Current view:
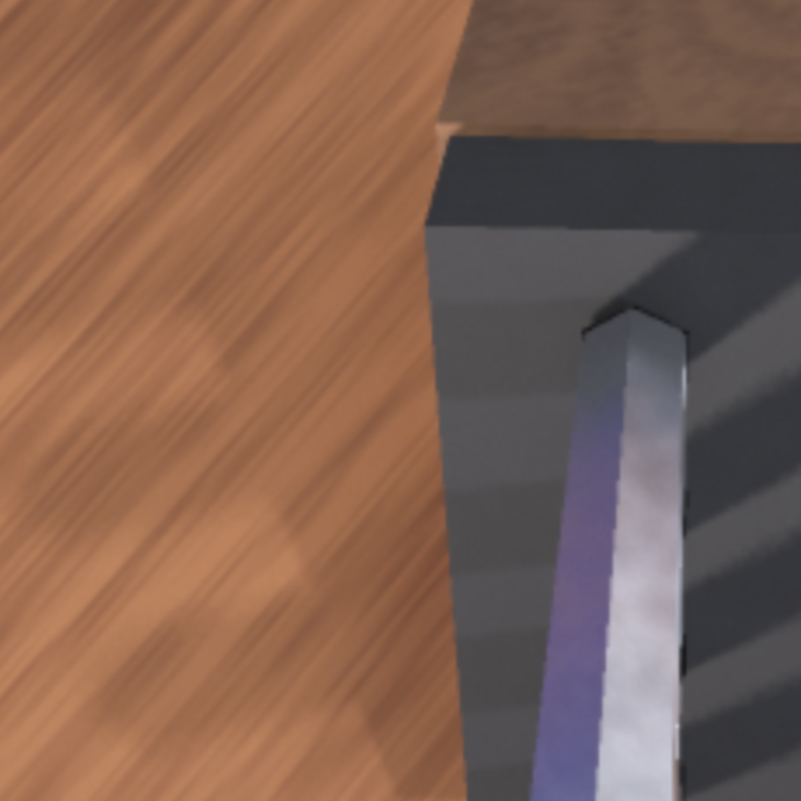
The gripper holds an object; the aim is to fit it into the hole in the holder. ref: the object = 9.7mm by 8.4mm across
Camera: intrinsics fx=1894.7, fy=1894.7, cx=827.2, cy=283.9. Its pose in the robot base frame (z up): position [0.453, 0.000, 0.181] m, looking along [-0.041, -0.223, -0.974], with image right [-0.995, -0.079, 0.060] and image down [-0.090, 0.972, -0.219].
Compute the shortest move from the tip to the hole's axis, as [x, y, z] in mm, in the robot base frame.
[0.0, 1.0, -1.0]
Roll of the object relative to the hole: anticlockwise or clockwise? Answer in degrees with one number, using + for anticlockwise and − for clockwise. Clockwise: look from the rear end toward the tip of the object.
3
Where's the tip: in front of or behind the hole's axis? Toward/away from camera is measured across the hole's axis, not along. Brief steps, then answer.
Tip at (635, 353), hole at (635, 356)
Gap along the axis ≈ 1.6 mm
Pushed straight in, it lands at (636, 343)
Its miss has a component of 13.1 px toward the viewer
Scale that way ≈ 9.67 px/mm
Offset = 13.1 / 9.67 = 1.4 mm
Final answer: In front
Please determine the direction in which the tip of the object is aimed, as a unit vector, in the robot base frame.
[0.06, -0.67, -0.74]
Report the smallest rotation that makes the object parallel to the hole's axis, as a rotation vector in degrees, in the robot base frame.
[-3, 0, -1]
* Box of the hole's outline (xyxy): [581, 308, 688, 403]
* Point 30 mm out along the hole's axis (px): (615, 588)
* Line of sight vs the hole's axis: 34°
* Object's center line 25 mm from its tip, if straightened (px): (619, 543)
